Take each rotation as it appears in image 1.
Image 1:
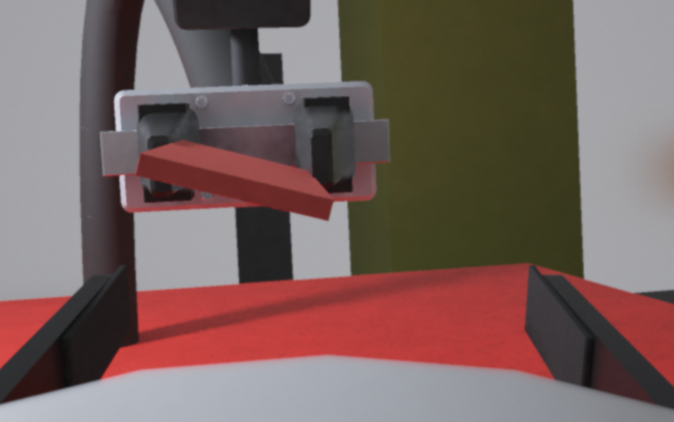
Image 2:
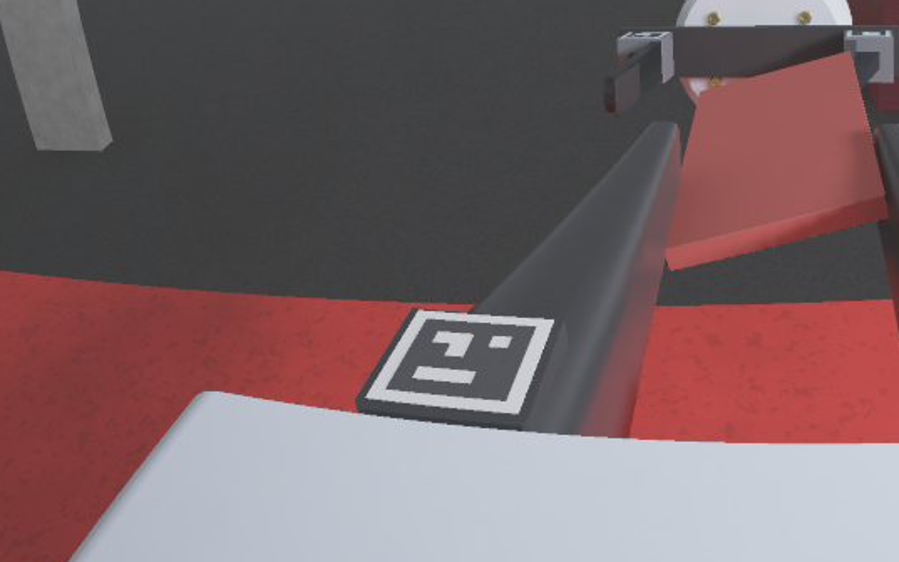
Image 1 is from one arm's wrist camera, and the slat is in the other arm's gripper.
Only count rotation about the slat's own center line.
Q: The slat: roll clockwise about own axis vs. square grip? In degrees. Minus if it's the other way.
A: +17
